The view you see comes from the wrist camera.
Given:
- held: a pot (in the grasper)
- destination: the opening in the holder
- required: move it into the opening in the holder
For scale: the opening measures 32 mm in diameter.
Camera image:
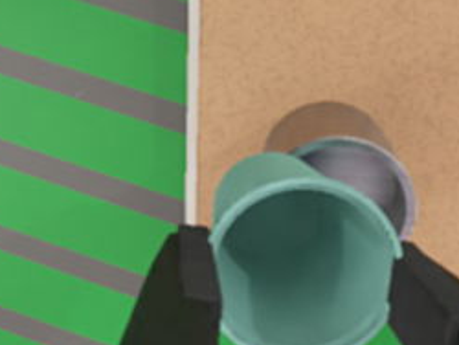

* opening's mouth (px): (336, 210)
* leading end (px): (269, 206)
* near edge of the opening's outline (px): (329, 146)
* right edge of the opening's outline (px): (406, 203)
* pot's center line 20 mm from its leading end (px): (282, 233)
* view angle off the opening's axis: 21 degrees
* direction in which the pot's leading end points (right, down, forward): [0.06, -0.22, 0.97]
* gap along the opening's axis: 2.1 mm
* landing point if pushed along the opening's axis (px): (269, 203)
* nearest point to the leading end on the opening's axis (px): (337, 213)
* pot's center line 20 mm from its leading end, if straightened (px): (268, 238)

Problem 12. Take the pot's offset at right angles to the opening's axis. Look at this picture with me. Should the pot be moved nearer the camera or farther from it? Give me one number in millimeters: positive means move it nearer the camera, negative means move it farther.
-3.3 mm

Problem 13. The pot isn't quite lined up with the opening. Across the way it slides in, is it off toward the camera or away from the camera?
toward

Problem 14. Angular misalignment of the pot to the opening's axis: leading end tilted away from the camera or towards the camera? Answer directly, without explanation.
away

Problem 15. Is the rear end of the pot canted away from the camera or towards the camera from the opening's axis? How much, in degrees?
2 degrees towards
